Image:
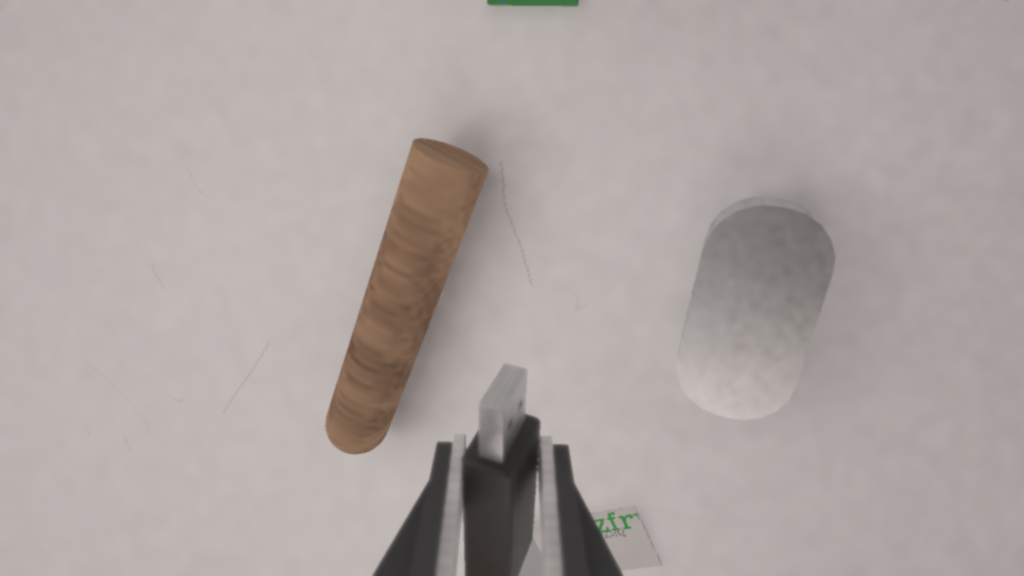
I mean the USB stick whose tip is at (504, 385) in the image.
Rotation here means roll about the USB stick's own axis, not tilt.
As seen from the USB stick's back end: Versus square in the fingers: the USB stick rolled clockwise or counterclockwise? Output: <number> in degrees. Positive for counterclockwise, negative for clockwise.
+20
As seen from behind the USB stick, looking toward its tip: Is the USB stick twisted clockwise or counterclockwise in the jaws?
Counterclockwise
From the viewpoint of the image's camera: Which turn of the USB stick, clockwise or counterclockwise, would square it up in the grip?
Counterclockwise
